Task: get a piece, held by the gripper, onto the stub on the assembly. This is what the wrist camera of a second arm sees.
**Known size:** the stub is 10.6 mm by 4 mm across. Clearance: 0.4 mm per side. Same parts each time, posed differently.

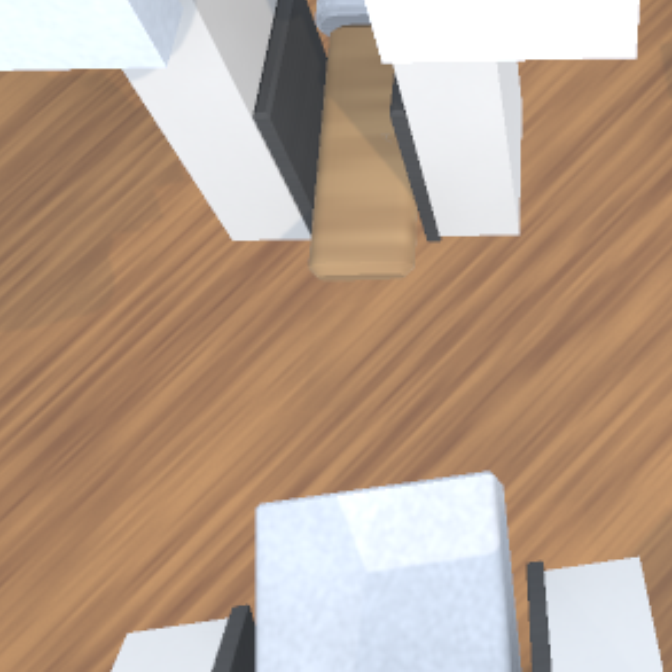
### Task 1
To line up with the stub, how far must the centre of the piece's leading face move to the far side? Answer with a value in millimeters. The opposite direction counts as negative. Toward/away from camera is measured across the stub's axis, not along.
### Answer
-2
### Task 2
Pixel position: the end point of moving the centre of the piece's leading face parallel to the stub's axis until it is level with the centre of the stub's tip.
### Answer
[399, 284]

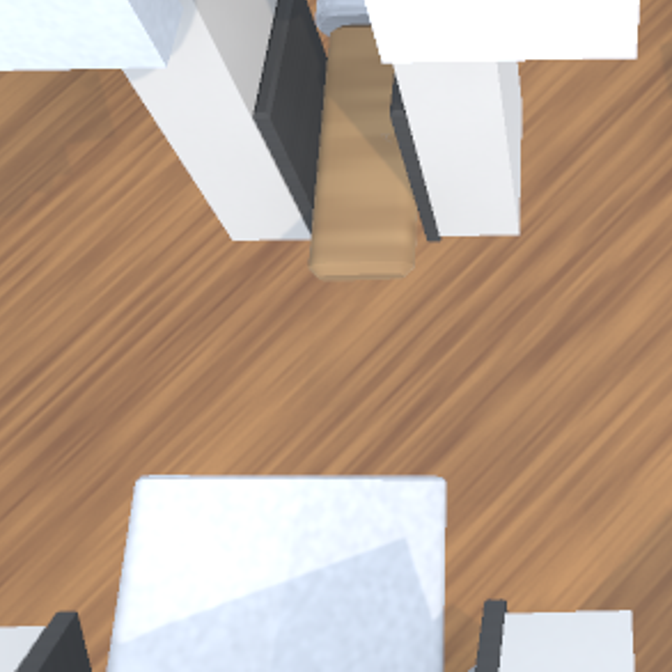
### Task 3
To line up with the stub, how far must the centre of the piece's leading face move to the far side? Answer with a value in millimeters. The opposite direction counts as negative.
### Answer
16
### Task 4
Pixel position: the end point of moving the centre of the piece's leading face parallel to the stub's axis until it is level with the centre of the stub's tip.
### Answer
[314, 222]

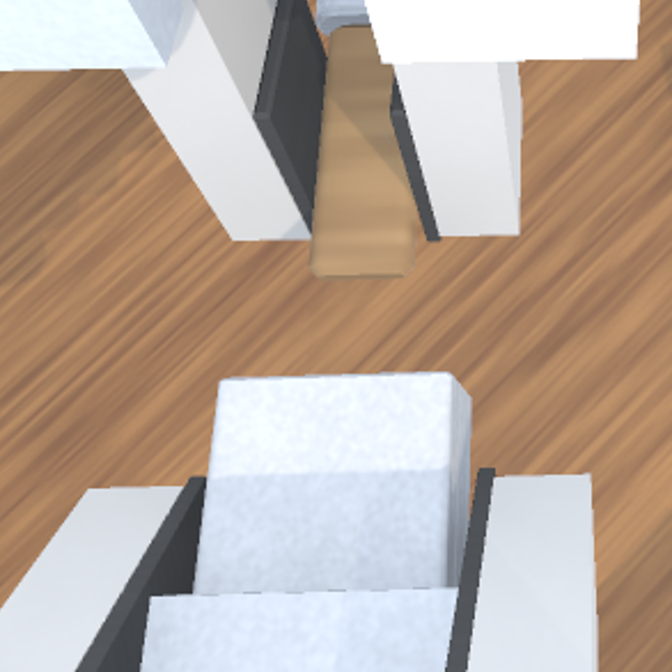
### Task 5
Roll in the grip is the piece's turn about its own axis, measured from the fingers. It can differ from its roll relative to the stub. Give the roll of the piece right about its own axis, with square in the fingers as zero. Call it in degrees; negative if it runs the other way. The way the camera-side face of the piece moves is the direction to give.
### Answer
0
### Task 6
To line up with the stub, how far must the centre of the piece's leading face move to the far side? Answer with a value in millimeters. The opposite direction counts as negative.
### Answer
0
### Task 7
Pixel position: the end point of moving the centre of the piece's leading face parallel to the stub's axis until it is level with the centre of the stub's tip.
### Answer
[361, 277]

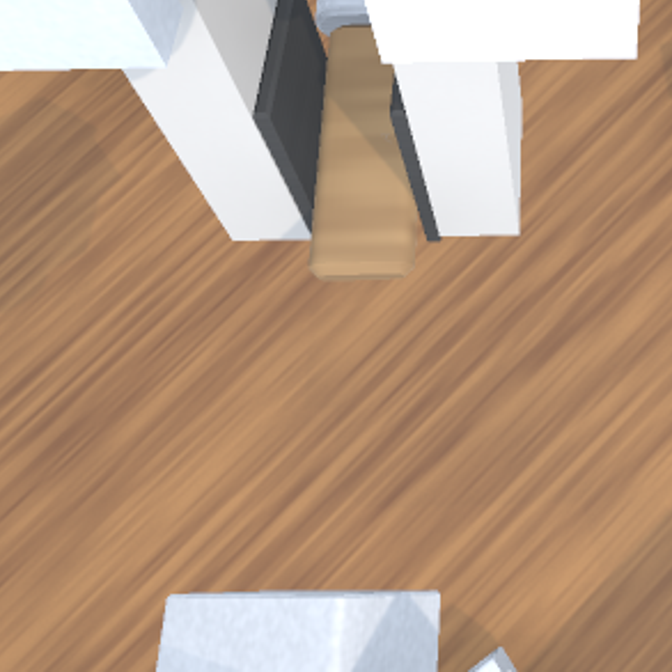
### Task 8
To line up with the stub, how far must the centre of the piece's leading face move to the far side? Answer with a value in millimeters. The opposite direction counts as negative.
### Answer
-5
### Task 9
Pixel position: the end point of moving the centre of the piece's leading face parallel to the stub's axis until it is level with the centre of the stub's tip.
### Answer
[330, 289]

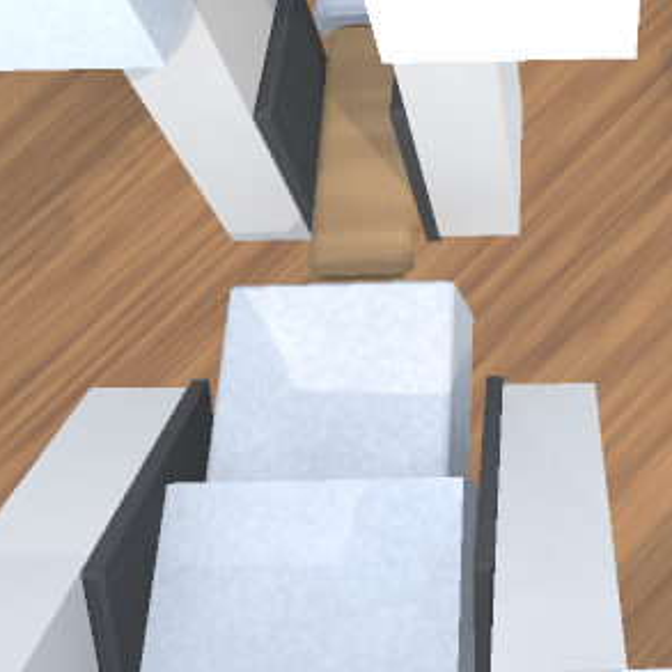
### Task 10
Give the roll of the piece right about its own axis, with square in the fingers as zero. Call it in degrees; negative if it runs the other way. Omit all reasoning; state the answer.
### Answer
-5
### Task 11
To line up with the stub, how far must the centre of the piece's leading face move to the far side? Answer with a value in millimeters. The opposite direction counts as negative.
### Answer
0
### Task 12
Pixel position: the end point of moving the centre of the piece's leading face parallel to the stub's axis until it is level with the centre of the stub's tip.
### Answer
[360, 277]

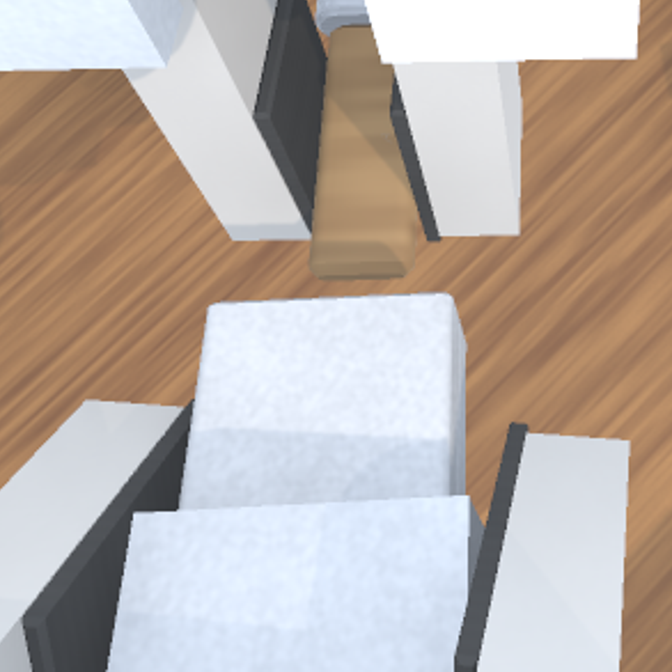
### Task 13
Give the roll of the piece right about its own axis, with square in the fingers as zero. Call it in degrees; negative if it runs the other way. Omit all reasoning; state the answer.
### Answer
2
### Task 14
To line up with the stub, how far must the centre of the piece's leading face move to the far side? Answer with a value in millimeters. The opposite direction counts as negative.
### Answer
5
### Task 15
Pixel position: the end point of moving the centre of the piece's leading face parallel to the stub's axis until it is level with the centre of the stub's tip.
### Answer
[350, 261]

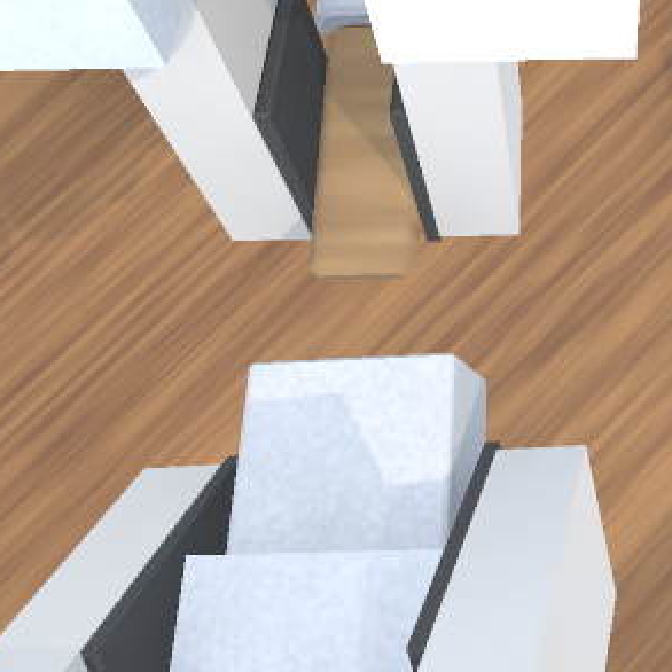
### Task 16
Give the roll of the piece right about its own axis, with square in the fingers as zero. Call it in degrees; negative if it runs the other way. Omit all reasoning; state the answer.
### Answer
5
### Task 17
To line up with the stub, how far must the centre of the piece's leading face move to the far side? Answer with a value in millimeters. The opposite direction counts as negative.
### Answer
-7
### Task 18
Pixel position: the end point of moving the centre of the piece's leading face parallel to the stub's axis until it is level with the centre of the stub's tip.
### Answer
[378, 296]

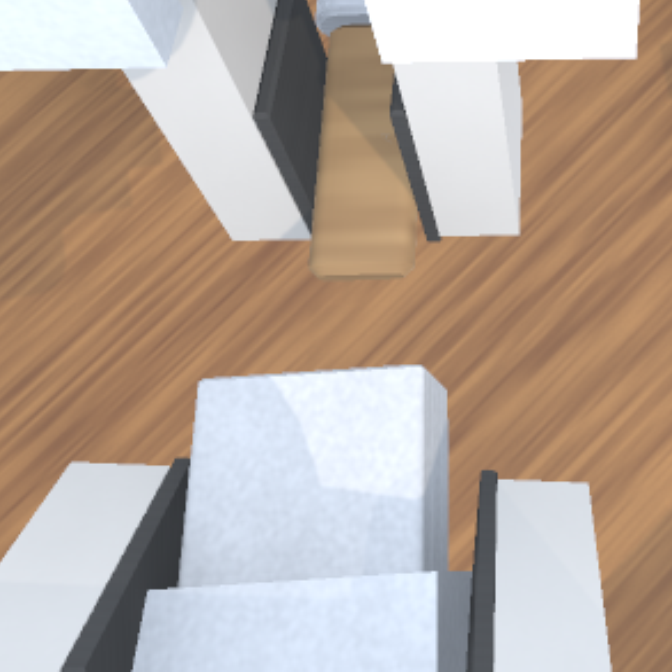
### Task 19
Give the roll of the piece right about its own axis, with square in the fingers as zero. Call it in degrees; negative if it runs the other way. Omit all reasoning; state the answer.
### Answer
-9
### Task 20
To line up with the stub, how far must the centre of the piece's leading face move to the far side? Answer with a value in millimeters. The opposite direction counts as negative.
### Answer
-3
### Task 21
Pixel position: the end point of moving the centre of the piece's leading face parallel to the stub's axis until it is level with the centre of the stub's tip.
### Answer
[338, 284]
